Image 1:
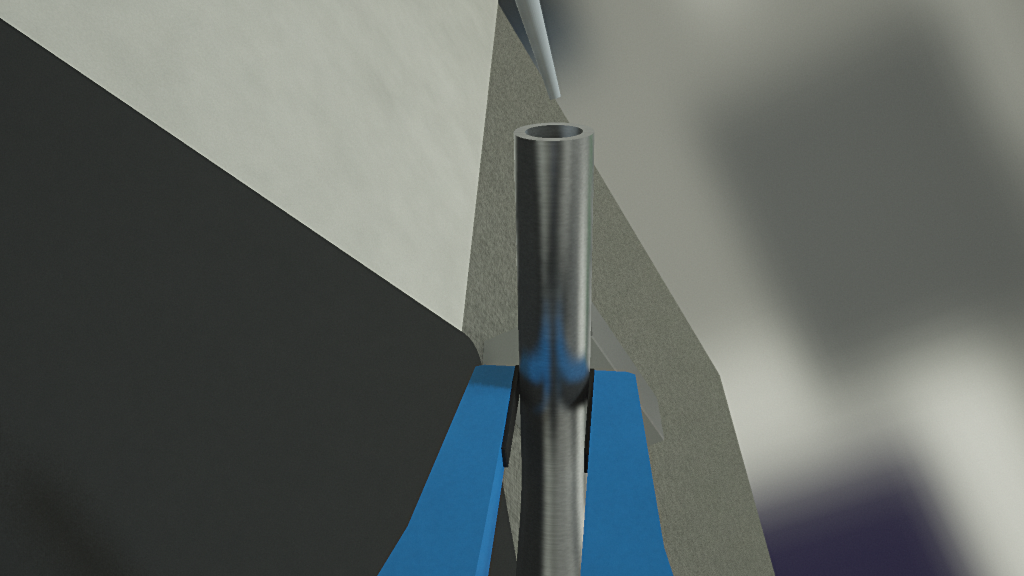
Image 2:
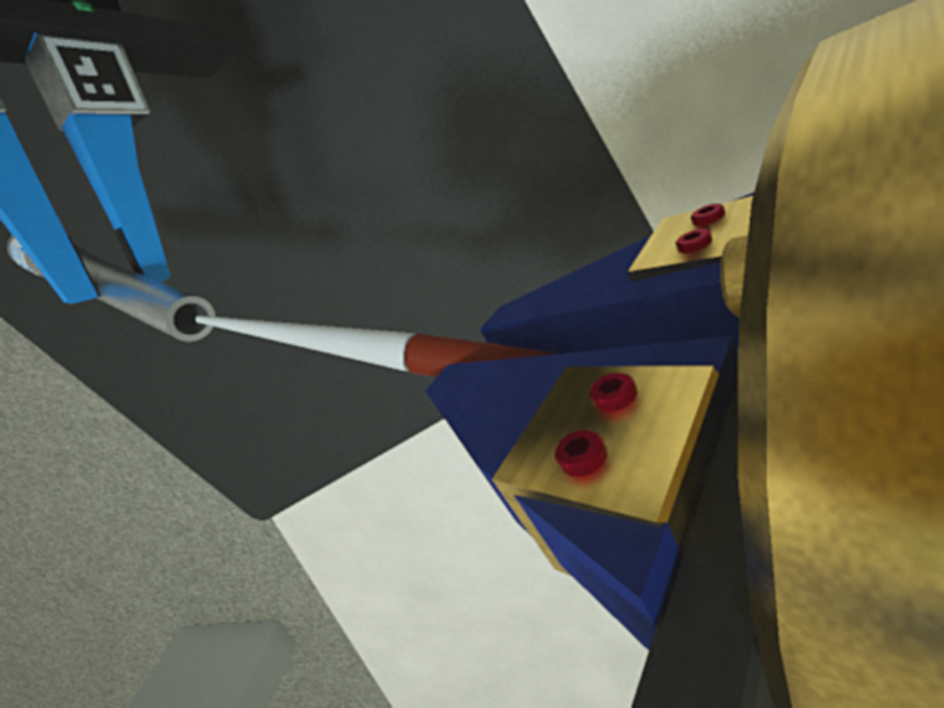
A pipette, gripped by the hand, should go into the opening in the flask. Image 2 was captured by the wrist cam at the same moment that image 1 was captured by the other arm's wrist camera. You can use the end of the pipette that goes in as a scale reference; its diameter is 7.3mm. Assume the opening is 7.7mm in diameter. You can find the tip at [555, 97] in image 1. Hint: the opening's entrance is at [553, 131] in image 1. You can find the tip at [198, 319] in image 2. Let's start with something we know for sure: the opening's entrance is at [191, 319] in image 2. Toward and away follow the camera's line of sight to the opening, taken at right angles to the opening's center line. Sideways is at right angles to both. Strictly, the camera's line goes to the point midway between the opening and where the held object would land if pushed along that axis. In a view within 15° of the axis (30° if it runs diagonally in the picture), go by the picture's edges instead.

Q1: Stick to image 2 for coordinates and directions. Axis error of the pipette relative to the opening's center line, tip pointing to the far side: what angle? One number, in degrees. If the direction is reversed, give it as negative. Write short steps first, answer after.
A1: Tip at [198, 319]
50 mm back along its center line: [399, 350]
If it were straight, that would be at [352, 386]
The difference has a component of 35.0 px to the far side
At about 3.63 px/mm, that's 35.0 / 3.63 = 9.6 mm
Its rear end leans asin(9.6 / 50) = 11° that way, so its tip points to the near side
Answer: -11
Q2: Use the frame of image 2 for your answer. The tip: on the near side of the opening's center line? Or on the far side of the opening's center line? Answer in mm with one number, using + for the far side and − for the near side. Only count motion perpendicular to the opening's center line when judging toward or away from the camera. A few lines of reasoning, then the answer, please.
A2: Image 2: tip at [198, 319], opening at [191, 319]
Image 1: tip at [555, 97], opening at [553, 131]
Let g be the gap along the axis, d the offset away from image 2's camera, and s the offset downward in image 2
s ≈ -0.7 mm
In image 2 it looks 1.2 mm out along the axis: 0.48 g + 0.88 d + 0.01 s = 1.2
In image 1 it looks 4.2 mm out along the axis: 0.97 g + 0.17 d + 0.14 s = 4.2
Solving: g = 4.6 mm, d = -1.2 mm
Answer: -1.2
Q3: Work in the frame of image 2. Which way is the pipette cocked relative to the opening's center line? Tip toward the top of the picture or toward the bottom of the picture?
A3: down
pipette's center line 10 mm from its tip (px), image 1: [532, 19]
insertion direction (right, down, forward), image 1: [0.03, 0.91, 0.41]
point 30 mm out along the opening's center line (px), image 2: [268, 353]
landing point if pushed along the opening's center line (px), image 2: [188, 314]
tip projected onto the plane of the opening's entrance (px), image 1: [555, 133]
